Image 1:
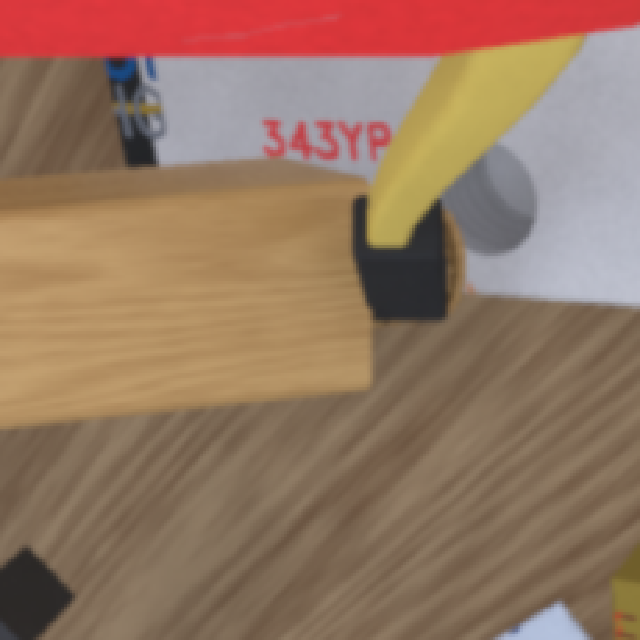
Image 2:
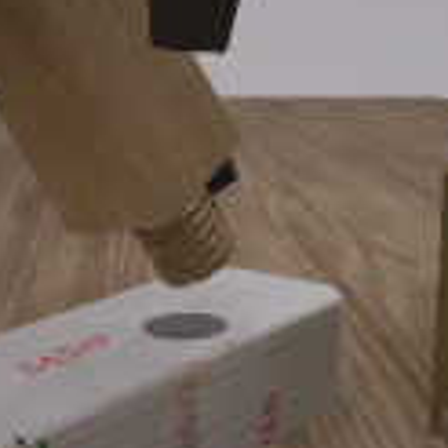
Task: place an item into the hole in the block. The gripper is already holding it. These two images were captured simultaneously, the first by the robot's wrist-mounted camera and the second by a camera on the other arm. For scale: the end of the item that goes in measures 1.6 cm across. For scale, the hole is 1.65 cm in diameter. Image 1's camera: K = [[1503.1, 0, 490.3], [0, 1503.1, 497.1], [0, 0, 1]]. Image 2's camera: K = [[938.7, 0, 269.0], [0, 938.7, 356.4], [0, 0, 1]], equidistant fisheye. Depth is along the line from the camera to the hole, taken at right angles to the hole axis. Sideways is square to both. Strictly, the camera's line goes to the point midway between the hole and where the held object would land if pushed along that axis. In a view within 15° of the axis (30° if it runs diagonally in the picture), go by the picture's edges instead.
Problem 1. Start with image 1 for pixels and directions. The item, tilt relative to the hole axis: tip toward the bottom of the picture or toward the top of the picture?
Down

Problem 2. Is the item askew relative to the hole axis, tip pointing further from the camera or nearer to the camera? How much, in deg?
Nearer, 20 degrees

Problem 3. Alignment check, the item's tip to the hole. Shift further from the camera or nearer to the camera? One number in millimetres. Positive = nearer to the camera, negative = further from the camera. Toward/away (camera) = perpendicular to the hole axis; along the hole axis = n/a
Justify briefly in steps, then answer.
Image 1: tip at [435, 259], hole at [482, 197]
Image 2: tip at [199, 261], hole at [185, 325]
Let g be the gap along the axis, d the offset away from image 1's camera, and s the offset downward in image 1
s ≈ 3.5 mm
In image 1 it looks 9.4 mm out along the axis: 0.54 g + 0.84 d - 0.01 s = 9.4
In image 2 it looks 11.7 mm out along the axis: 0.95 g - 0.31 d - 0.05 s = 11.7
Solving: g = 13.4 mm, d = 2.6 mm
Final answer: 2.6
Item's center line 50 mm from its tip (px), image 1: [63, 294]
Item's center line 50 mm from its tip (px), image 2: [61, 26]
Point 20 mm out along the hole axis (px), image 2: [182, 222]
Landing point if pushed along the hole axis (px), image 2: [201, 330]
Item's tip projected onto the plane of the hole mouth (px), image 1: [482, 228]
